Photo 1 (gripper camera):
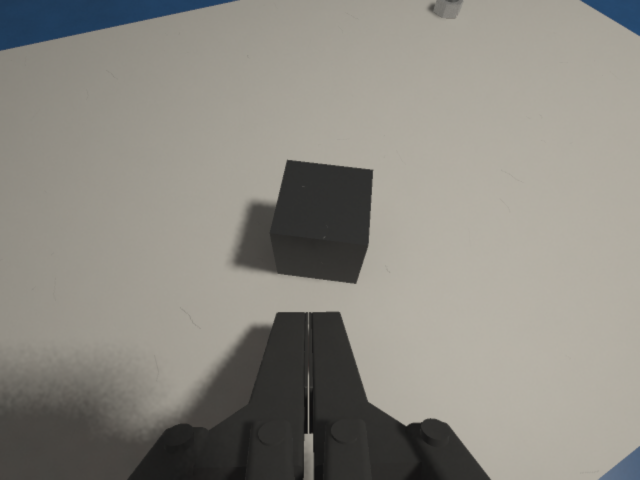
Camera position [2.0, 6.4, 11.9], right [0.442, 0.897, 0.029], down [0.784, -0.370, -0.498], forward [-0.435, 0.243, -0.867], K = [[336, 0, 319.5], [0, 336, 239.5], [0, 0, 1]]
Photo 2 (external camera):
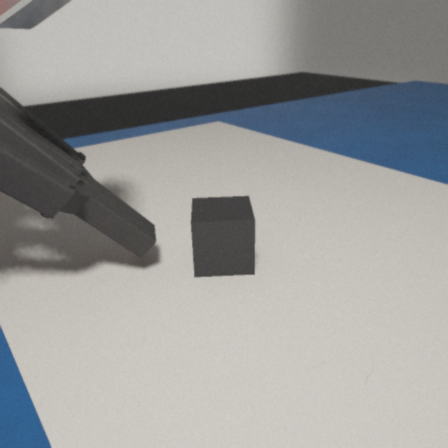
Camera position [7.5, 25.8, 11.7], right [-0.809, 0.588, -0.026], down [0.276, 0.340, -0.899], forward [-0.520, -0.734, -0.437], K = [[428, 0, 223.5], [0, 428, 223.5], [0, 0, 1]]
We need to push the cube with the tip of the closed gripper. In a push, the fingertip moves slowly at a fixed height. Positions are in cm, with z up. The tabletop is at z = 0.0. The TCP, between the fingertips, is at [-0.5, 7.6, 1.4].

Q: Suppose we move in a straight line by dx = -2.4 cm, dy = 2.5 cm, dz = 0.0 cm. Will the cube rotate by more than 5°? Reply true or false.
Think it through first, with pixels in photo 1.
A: The push goes from [308, 329] to [343, 240].
In photo 1, it goes mostly up.
The center of mass is at [323, 224].
The push's line passes right of the center of mass.
Pushing up, right of the center of mass, turns it counterclockwise.
Answer: true
